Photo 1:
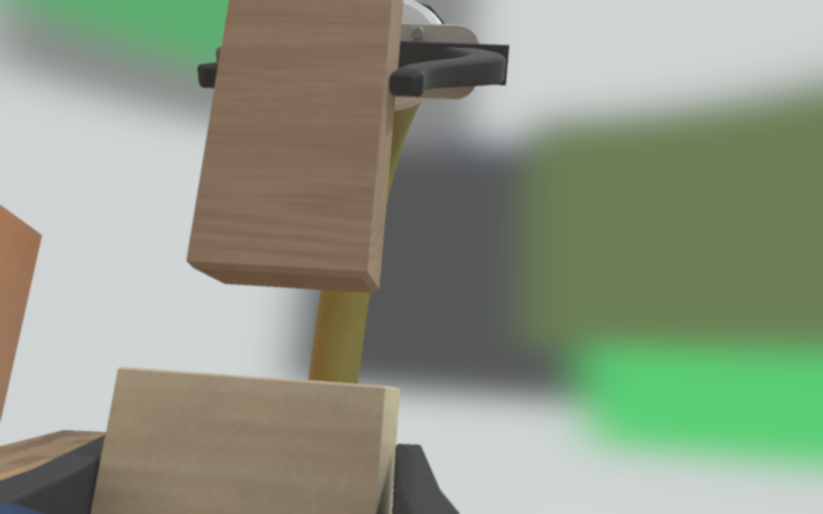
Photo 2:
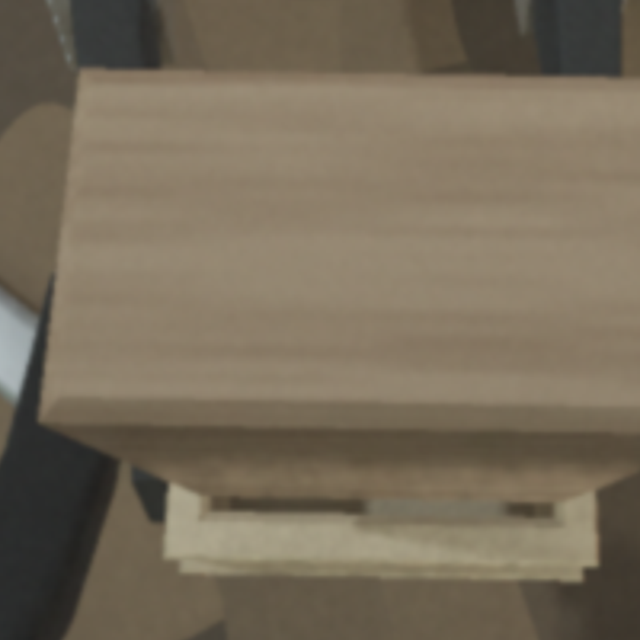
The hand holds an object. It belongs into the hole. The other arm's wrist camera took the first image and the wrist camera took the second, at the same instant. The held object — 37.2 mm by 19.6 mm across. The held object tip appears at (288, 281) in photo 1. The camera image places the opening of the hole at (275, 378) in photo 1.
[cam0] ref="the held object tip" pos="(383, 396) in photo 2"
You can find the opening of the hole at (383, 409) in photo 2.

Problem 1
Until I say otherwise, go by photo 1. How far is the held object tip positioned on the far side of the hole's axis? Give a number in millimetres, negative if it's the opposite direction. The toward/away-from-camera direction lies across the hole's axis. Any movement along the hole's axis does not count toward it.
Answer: 0.7
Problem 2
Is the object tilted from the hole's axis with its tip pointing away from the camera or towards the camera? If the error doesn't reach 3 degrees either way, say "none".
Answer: none
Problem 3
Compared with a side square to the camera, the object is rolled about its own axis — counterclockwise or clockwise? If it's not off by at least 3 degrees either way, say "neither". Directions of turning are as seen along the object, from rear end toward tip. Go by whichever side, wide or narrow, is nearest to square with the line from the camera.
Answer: Clockwise
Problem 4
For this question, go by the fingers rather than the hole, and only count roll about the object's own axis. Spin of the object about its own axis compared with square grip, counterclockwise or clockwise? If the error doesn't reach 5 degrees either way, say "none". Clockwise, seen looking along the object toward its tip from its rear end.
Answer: none
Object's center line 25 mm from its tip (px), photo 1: (301, 173)
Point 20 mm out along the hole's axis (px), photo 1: (286, 283)
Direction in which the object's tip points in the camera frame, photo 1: [-0.07, 0.97, -0.23]
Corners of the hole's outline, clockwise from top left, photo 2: (221, 306), (548, 312), (555, 517), (208, 511)
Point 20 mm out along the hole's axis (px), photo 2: (383, 390)
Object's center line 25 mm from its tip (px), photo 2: (383, 367)
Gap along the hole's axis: 20.7 mm
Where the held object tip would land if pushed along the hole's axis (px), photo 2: (383, 415)
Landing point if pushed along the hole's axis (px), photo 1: (276, 378)
